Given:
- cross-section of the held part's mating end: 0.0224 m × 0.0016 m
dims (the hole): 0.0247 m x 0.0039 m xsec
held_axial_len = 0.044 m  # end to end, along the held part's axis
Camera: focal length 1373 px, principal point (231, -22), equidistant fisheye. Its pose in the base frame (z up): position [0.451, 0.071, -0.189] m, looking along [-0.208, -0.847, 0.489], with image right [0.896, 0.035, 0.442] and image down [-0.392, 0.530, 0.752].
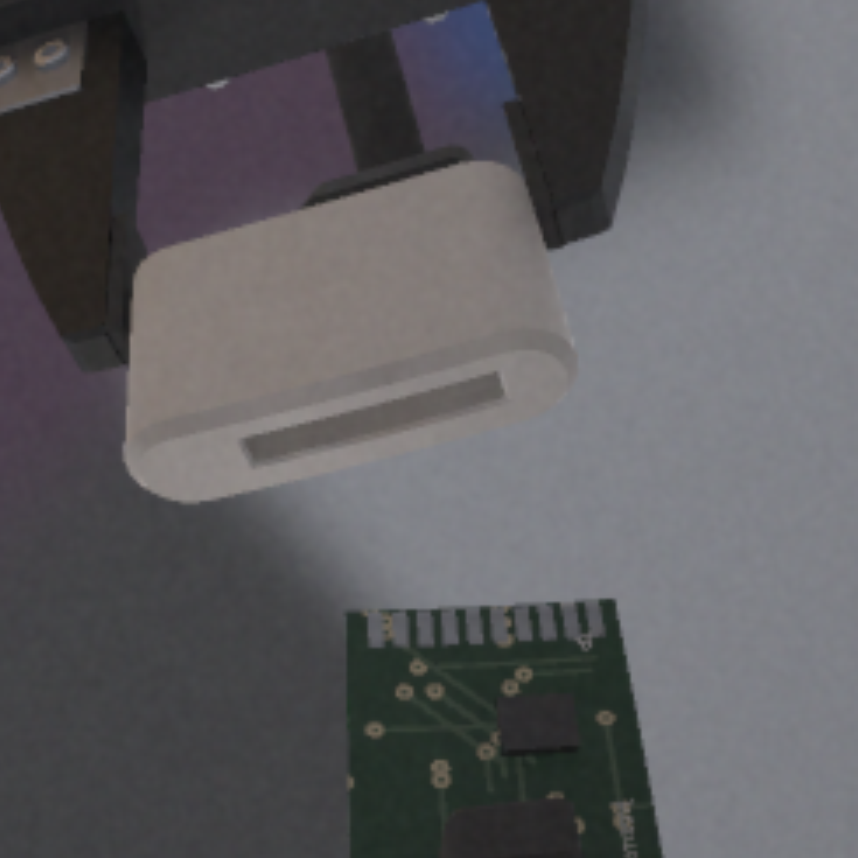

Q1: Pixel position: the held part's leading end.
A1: (480, 610)
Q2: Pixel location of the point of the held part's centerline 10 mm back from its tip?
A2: (491, 709)
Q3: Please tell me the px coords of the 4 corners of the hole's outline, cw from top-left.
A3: (241, 441), (498, 374), (506, 400), (255, 465)
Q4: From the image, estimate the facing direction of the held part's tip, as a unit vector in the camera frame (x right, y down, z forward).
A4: [0.04, -0.45, 0.89]
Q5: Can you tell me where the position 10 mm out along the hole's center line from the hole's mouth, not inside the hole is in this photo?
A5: (385, 505)
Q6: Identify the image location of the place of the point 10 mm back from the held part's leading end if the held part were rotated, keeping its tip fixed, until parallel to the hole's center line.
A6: (498, 712)
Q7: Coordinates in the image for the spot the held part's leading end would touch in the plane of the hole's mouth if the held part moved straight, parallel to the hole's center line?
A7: (446, 418)
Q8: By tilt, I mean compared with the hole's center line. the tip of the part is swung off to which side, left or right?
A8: right
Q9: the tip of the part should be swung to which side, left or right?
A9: left
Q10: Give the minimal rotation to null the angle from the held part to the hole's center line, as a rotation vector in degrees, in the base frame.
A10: [5, 0, -2]
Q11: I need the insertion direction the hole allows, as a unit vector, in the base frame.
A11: [0.00, -1.00, 0.03]
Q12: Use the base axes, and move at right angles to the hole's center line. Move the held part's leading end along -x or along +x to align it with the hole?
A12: -x
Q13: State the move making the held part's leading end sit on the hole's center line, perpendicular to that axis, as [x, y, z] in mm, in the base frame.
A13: [-6.2, -0.1, -2.9]
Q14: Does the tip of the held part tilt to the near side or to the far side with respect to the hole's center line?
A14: far side
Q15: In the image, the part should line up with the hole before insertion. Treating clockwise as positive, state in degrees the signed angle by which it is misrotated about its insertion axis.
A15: +17°
